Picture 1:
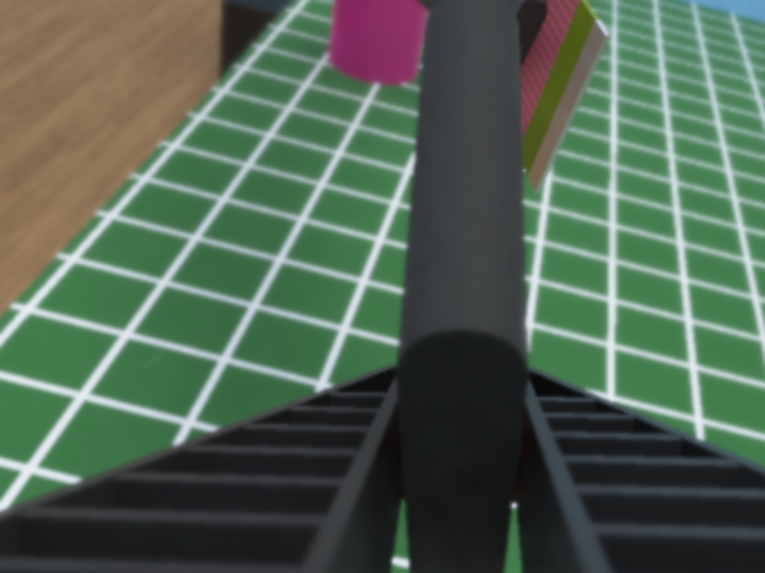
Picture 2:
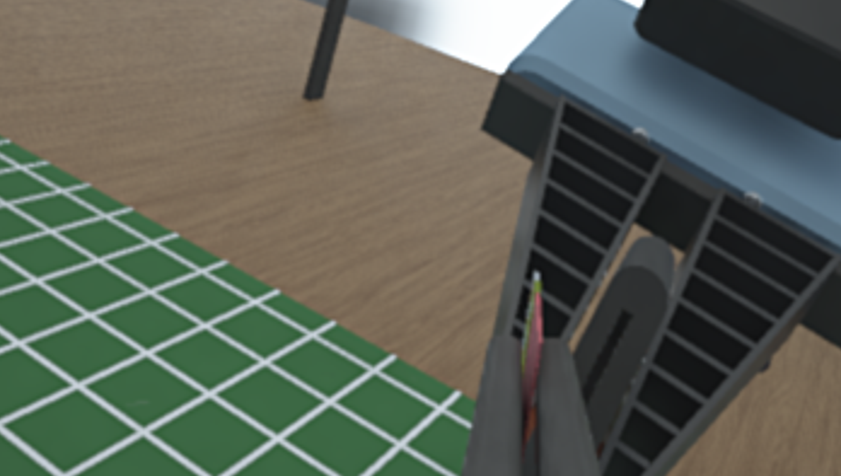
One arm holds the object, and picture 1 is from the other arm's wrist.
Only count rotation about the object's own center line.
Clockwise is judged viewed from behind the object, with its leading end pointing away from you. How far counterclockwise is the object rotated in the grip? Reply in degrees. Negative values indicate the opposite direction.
-9

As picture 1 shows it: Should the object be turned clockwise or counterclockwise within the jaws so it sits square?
clockwise
